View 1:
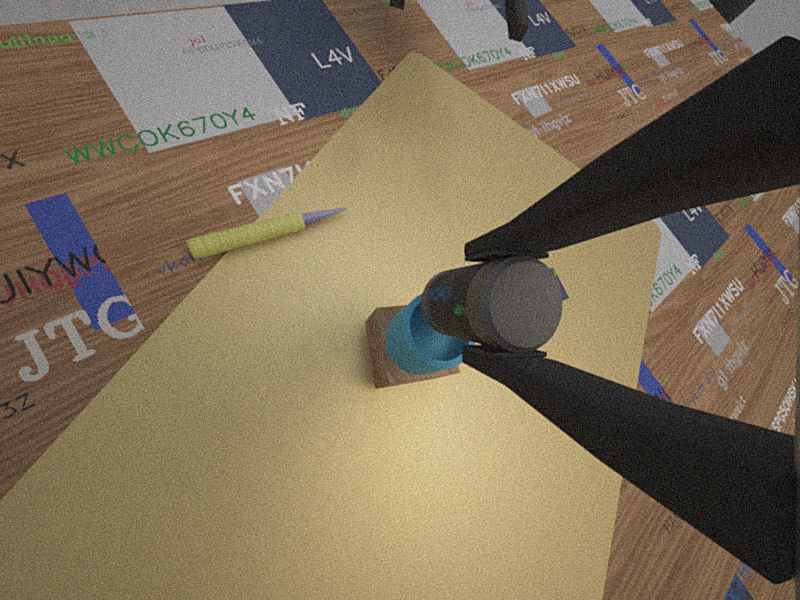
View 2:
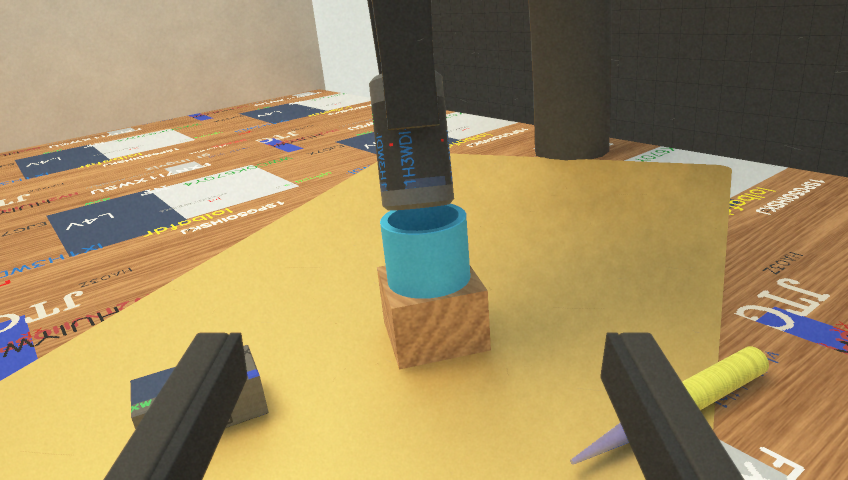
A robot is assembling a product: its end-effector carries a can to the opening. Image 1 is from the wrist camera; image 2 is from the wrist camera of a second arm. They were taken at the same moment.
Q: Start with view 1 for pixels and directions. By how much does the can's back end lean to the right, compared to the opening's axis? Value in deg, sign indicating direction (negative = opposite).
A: 0
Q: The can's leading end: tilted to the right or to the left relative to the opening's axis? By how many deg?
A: 0°
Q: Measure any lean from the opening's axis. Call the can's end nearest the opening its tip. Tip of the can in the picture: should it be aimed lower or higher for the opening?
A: lower
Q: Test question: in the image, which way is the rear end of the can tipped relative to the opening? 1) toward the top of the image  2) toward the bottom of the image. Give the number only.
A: 2
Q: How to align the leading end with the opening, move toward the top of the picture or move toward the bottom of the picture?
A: down
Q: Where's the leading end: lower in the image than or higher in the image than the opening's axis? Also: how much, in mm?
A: 10.2 mm higher
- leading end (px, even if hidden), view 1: [450, 302]
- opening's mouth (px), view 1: [441, 327]
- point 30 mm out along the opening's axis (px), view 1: [472, 310]
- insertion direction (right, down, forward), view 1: [-0.30, 0.31, 0.90]
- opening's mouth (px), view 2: [423, 216]
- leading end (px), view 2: [418, 207]
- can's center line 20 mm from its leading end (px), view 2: [413, 159]
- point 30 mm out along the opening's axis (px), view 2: [416, 151]
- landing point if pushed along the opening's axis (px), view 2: [420, 225]
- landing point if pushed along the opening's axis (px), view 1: [442, 307]
